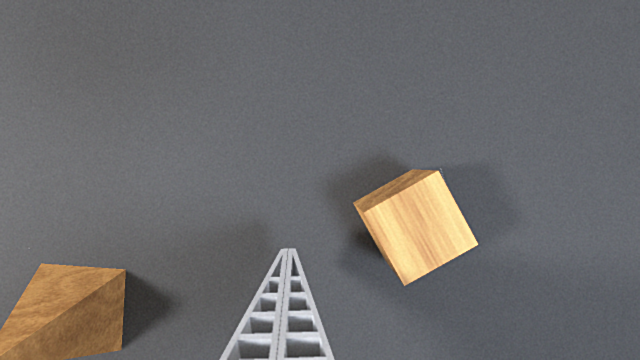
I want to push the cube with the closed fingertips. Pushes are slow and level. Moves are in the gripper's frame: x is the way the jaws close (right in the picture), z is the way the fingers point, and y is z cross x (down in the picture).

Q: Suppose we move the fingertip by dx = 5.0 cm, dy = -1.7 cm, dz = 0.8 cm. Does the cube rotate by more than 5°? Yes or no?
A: Yes

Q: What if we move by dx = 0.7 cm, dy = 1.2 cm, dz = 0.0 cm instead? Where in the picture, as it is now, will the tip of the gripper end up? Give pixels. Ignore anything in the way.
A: (307, 286)

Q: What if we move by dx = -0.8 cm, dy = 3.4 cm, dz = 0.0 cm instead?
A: (274, 324)

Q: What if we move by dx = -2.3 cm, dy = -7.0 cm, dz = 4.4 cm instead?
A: (232, 68)
